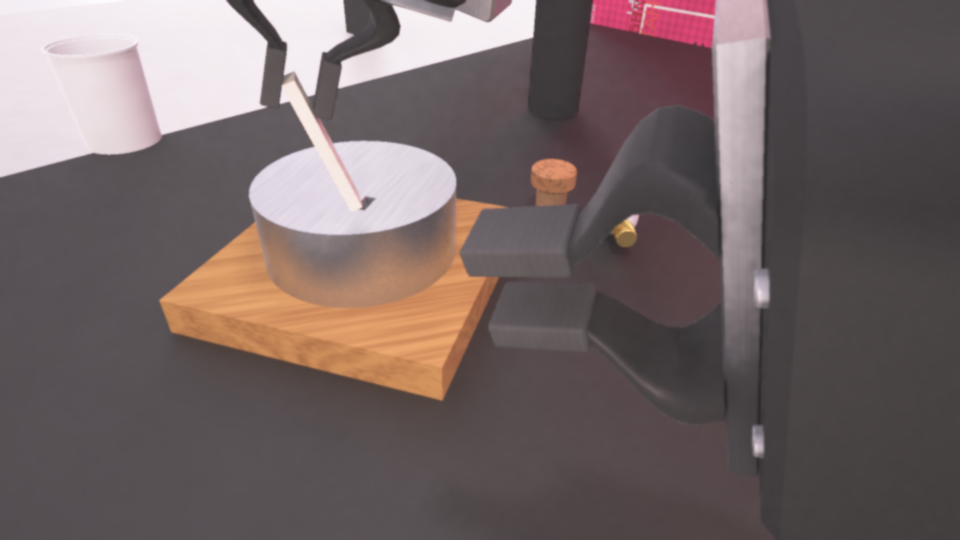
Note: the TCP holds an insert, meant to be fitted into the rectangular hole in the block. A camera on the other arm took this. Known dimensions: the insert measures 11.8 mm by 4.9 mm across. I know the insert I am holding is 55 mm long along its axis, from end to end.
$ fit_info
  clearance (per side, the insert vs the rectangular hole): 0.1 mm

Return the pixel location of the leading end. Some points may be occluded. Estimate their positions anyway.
[355, 202]
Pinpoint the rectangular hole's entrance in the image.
[365, 202]
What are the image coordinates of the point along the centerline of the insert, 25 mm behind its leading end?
[327, 151]
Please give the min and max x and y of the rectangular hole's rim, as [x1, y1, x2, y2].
[353, 196, 376, 210]
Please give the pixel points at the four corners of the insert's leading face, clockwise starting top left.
[348, 198], [359, 193], [362, 207], [351, 211]
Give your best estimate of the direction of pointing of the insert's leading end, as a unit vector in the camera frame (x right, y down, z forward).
[0.30, 0.73, 0.61]
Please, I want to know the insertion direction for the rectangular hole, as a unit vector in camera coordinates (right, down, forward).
[-0.03, 0.82, 0.57]
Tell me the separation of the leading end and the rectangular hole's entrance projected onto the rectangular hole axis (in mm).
8.6
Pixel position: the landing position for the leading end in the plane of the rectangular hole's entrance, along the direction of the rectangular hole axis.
[357, 220]
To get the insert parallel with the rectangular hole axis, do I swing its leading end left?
Yes
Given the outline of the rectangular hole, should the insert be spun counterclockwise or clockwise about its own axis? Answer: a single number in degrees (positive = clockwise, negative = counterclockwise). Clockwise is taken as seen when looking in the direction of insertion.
31
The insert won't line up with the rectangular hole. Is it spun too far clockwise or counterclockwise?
It's spun 31° too far counterclockwise.
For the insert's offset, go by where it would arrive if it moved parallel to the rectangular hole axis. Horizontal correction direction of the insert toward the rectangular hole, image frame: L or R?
R
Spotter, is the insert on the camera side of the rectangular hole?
Yes
